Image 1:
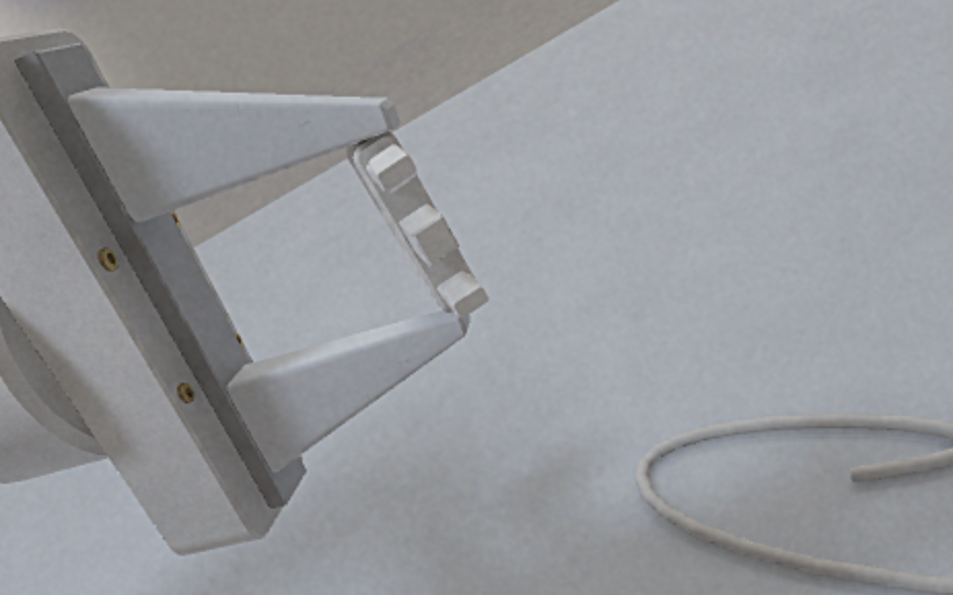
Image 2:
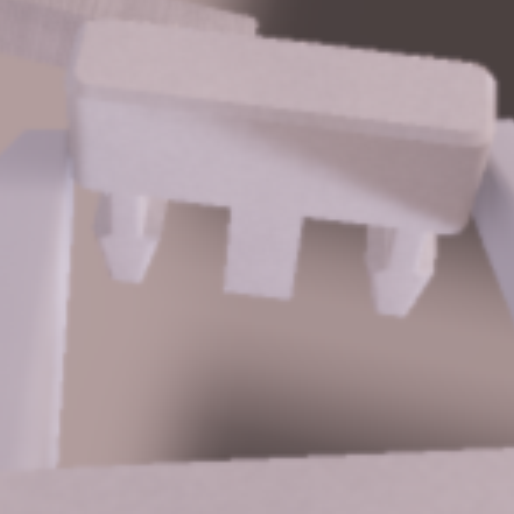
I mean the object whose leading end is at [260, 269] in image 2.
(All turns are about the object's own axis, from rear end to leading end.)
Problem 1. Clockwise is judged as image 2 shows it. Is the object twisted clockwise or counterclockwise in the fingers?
clockwise

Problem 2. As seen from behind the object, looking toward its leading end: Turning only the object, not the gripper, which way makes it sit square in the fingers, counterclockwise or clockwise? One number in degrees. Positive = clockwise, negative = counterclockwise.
-10.2

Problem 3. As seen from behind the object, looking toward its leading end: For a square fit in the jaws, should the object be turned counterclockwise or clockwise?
counterclockwise

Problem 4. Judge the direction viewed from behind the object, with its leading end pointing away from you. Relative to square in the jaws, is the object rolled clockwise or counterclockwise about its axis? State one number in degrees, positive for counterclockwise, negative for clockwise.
-10.2
